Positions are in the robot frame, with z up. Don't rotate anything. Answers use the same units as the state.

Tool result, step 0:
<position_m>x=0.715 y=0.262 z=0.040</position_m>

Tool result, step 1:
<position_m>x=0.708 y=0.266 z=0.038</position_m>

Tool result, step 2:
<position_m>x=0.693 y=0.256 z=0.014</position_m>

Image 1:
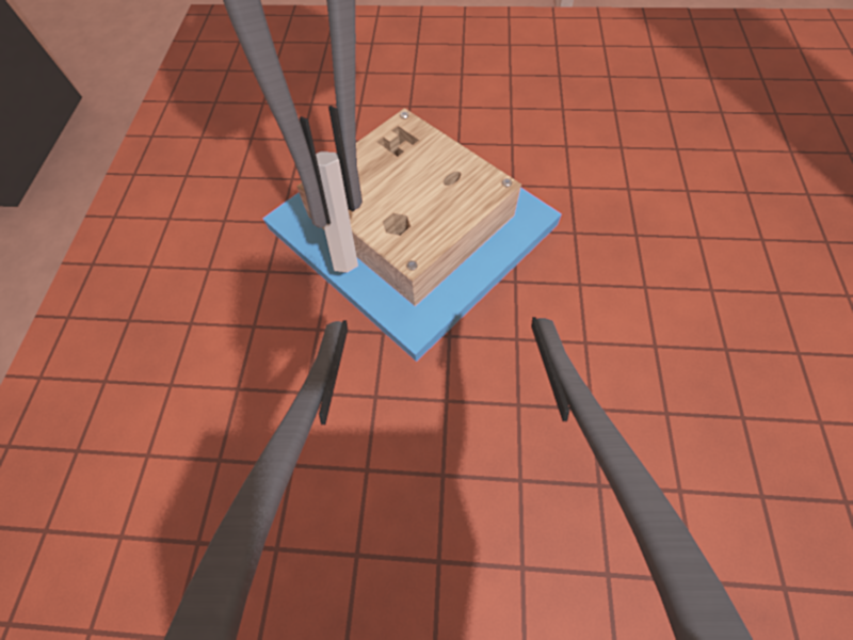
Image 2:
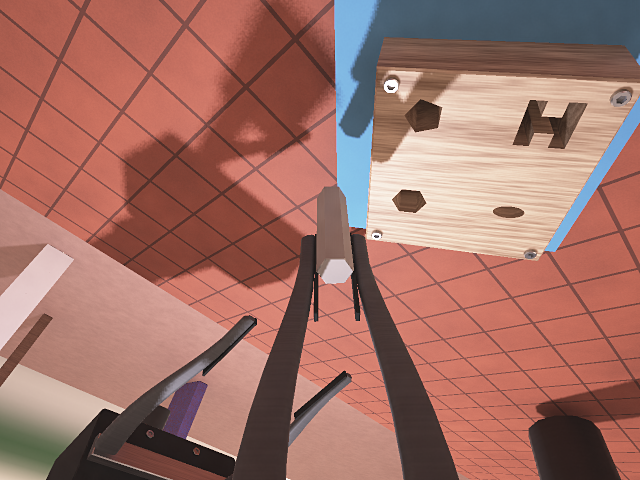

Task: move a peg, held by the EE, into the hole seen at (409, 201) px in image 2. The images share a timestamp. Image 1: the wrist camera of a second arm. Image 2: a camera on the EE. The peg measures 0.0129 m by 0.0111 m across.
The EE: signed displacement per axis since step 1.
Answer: x=-0.015 y=-0.010 z=-0.024

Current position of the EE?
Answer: x=0.693 y=0.256 z=0.014
